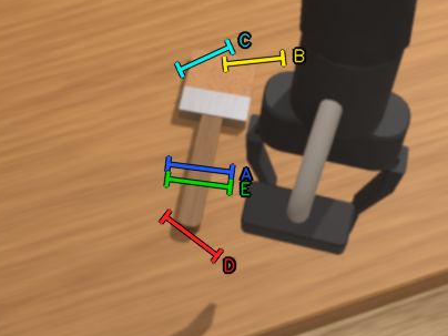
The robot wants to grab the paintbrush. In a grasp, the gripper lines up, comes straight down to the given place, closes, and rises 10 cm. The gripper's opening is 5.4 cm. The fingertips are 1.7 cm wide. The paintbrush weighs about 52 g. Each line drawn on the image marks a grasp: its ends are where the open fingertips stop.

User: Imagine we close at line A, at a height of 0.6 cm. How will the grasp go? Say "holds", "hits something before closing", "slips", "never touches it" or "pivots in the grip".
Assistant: holds
